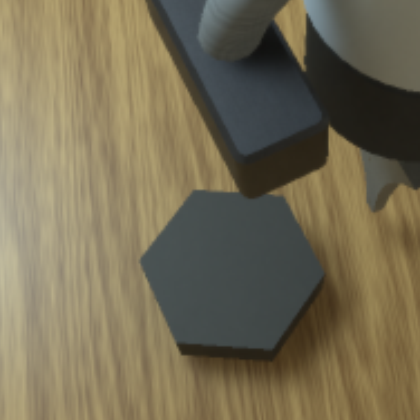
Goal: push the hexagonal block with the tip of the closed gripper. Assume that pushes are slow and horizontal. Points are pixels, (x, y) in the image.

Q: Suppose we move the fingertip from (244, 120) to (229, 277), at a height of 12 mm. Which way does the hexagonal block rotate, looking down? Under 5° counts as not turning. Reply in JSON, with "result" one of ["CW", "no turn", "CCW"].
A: {"result": "no turn"}
